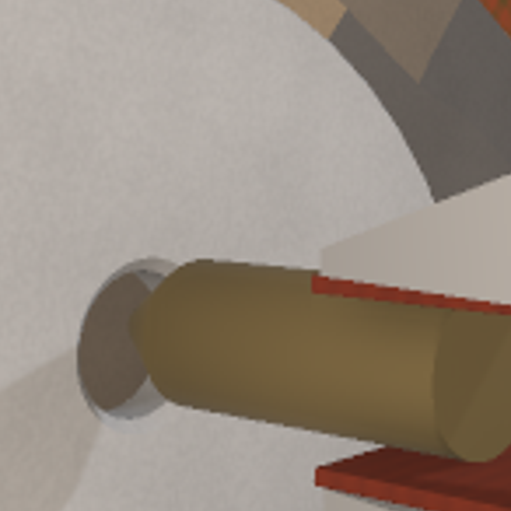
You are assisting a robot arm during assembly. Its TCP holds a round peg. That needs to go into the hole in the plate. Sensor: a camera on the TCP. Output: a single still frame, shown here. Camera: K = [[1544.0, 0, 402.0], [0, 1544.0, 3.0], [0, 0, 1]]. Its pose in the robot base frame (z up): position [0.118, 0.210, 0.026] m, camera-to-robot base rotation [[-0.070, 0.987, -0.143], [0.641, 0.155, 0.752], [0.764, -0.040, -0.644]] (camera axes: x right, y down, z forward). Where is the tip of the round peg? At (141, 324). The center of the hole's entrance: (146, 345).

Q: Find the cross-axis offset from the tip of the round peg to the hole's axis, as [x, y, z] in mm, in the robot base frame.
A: [2.2, 2.0, 0.0]

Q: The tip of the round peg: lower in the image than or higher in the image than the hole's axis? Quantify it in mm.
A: Higher, 2.0 mm

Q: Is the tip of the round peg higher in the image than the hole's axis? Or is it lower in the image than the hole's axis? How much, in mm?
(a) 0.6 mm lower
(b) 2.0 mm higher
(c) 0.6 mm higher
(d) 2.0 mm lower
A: b

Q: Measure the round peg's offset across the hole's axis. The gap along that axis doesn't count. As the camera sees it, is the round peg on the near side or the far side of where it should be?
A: the near side

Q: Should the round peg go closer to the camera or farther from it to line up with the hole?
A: Farther

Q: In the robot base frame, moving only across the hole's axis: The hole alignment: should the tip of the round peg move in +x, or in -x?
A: +x

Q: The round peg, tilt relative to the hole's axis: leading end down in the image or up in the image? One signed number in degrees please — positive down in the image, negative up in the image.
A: 0

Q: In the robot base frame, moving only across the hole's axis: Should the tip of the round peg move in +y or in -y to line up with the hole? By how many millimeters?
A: +y, 2.0 mm

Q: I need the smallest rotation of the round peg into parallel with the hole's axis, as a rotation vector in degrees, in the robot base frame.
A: [0, 0, 0]

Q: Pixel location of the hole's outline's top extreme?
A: (159, 271)

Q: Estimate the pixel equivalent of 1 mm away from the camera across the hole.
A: 7.6

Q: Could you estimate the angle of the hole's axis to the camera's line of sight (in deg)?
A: 41 degrees

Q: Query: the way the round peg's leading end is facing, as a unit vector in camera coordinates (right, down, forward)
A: [-0.76, 0.04, 0.64]

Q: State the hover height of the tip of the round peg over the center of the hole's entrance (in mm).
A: 1.3 mm

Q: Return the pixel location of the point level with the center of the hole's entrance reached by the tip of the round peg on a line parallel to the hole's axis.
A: (133, 323)

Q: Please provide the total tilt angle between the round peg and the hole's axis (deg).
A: 0 degrees
